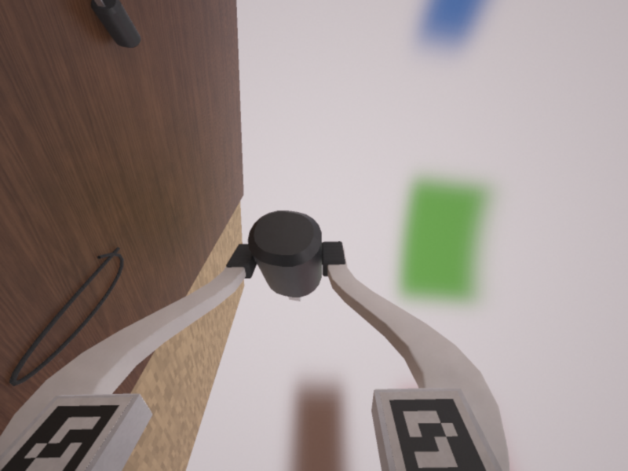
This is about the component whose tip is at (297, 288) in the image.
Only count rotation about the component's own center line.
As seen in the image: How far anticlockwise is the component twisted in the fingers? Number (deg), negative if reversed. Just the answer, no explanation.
-10.9
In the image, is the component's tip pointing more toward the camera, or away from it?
Away
